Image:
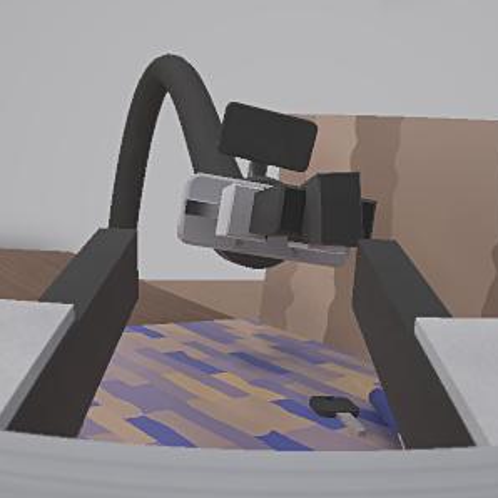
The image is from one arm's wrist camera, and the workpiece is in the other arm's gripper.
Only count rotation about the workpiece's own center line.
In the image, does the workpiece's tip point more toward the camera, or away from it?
Toward
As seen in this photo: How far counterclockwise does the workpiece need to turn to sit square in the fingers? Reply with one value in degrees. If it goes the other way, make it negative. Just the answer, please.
-12
